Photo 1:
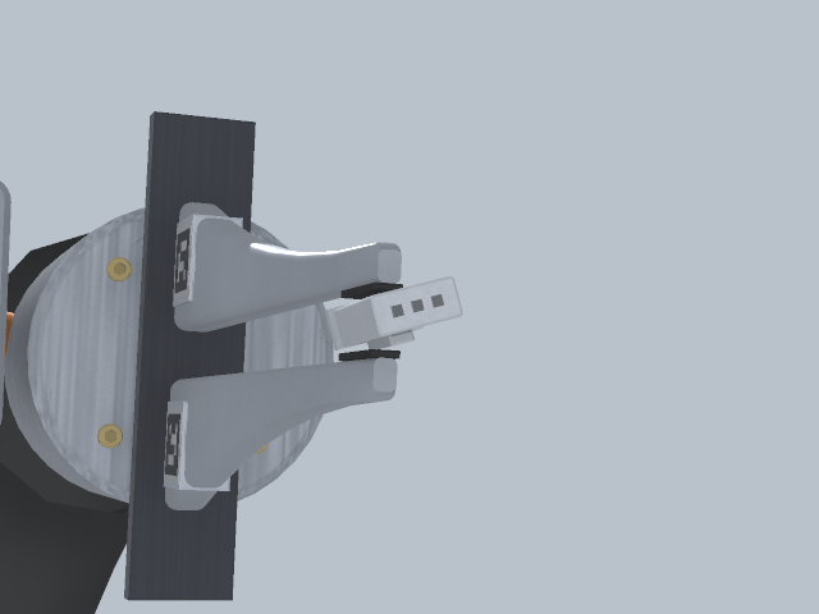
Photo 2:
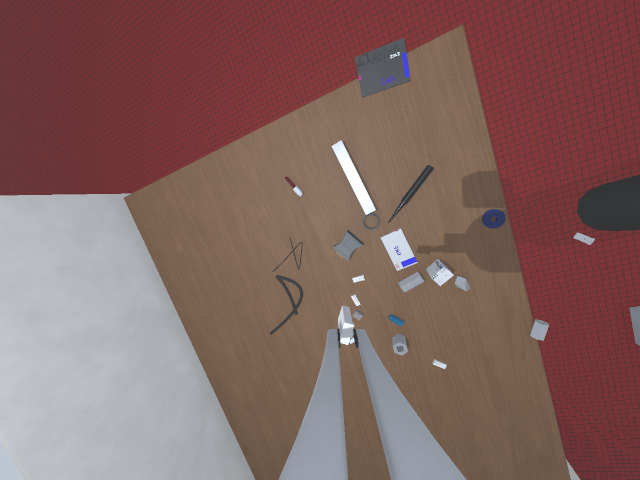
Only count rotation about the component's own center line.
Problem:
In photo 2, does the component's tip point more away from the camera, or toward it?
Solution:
Away
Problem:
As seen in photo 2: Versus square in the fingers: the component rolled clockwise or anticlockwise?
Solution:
Clockwise
